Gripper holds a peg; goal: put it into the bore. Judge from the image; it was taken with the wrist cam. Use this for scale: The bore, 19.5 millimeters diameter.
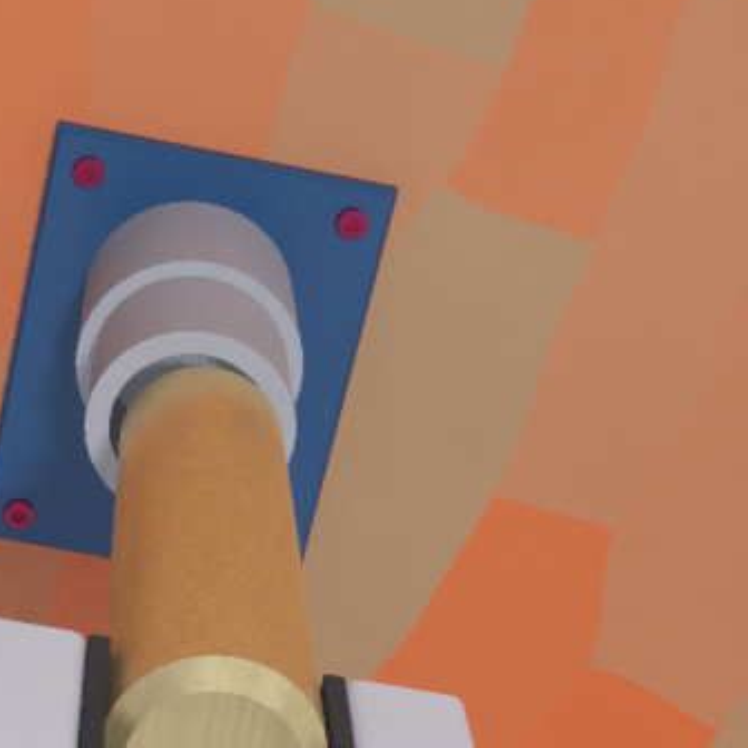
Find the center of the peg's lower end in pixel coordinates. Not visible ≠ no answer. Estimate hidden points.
[201, 435]
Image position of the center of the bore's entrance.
[190, 428]
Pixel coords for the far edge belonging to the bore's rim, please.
[192, 501]
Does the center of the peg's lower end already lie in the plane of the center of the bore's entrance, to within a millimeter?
yes
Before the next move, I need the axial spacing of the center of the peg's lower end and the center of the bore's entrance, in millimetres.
0.5
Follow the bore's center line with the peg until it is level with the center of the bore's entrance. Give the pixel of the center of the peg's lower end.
[201, 433]
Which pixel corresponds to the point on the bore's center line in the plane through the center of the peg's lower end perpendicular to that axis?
[190, 430]
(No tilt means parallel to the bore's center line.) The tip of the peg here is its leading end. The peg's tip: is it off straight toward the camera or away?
Away, by 3°.
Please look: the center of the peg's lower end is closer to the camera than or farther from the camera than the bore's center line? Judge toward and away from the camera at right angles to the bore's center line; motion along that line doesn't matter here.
farther
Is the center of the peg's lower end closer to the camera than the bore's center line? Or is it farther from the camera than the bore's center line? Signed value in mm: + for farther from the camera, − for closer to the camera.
0.7
